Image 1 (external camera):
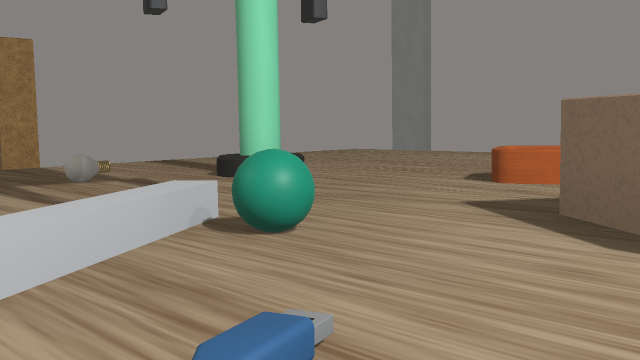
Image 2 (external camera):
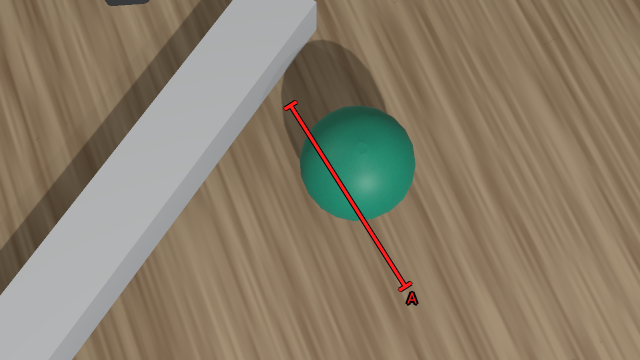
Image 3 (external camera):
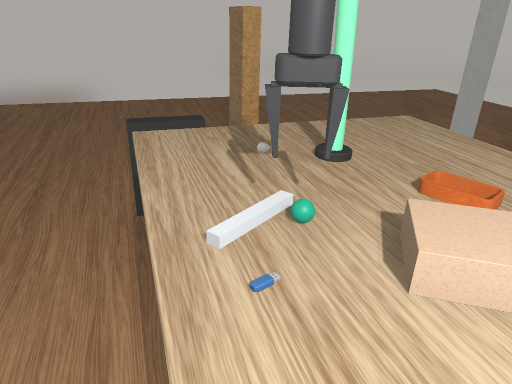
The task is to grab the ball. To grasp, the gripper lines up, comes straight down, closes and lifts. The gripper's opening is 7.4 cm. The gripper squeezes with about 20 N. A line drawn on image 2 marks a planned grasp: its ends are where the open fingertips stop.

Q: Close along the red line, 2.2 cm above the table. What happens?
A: It's held firmly, and lifts cleanly.
